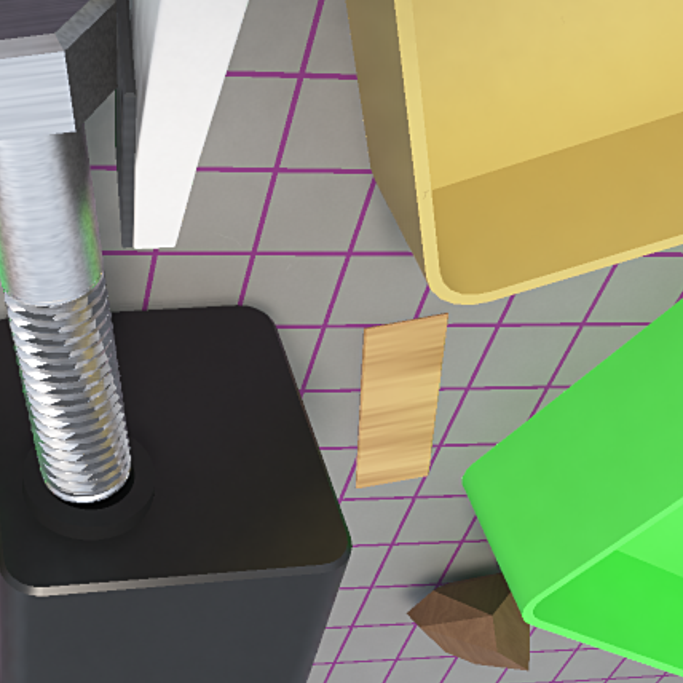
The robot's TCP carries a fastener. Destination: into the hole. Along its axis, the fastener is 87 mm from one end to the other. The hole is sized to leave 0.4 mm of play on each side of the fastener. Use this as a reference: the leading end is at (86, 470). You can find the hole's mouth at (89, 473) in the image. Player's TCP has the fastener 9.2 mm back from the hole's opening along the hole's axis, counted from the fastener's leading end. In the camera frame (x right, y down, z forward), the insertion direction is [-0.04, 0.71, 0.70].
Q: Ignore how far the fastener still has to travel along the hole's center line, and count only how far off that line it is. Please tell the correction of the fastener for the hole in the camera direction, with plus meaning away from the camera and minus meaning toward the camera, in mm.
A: +7.0 mm
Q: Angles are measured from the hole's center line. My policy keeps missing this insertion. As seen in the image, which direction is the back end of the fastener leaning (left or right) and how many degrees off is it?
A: Left, 9.3 degrees
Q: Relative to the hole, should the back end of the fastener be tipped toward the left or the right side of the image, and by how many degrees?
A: Toward the right side, 9.3 degrees
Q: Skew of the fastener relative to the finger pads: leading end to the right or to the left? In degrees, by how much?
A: right, 4.9°
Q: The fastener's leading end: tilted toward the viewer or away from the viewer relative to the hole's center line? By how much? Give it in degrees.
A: toward, 1.9°
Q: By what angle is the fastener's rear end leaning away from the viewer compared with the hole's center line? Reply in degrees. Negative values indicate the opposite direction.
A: 1.9
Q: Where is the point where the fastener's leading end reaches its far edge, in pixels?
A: (89, 440)
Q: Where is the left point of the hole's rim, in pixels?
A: (43, 470)
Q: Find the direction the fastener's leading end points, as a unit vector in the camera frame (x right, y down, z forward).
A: [0.12, 0.73, 0.67]
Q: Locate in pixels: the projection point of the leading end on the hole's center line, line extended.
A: (91, 440)
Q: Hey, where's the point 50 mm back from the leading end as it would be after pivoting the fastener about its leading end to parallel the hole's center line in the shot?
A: (101, 246)
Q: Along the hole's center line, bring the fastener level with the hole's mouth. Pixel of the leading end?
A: (84, 503)
